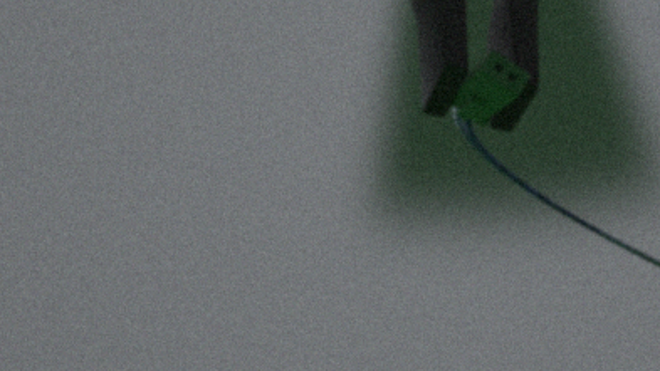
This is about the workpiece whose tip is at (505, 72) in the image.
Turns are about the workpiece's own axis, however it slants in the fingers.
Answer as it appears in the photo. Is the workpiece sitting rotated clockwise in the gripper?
yes
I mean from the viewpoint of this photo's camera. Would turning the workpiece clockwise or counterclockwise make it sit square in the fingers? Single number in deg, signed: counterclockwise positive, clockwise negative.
23
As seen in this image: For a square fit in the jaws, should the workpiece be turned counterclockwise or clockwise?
counterclockwise
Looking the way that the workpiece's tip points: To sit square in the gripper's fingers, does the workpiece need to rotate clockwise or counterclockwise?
clockwise
